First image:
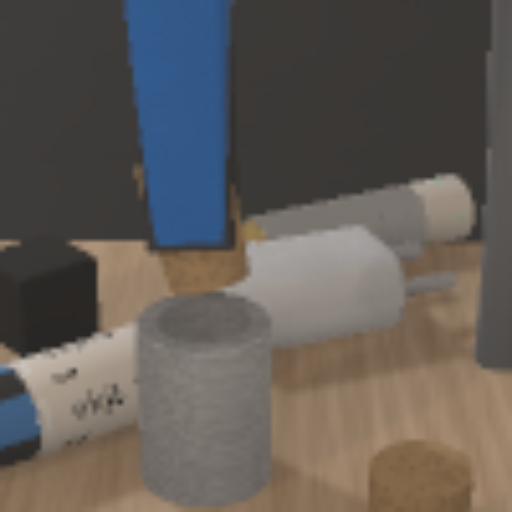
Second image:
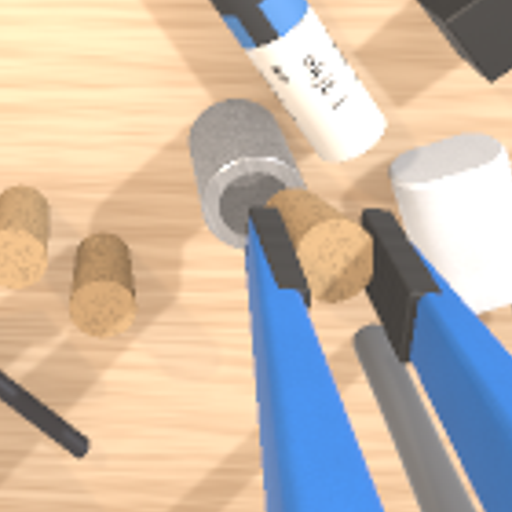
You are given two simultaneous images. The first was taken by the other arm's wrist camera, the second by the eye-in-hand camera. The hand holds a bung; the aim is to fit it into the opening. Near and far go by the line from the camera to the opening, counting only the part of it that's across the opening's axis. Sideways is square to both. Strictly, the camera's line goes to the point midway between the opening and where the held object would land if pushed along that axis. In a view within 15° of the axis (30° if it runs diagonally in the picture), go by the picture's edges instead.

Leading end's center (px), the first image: (209, 279)
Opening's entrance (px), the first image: (203, 320)
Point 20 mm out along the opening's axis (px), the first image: (201, 228)
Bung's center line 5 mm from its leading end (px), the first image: (203, 256)
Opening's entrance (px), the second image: (255, 205)
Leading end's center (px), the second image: (293, 220)
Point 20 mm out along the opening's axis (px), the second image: (270, 251)
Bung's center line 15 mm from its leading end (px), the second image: (316, 243)
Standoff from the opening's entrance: 4.9 mm
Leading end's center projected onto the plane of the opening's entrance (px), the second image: (289, 209)
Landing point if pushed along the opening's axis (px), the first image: (209, 301)

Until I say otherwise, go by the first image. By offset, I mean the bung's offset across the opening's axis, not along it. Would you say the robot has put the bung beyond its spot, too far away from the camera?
Yes

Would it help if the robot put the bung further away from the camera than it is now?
No

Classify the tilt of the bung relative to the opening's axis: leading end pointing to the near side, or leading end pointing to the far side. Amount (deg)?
Near side, 8.5 degrees

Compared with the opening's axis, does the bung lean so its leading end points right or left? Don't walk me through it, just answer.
Right

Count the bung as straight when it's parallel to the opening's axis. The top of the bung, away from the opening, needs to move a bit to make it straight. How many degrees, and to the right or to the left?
11.5° to the right

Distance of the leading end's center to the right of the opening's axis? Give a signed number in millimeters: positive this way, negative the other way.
1.4
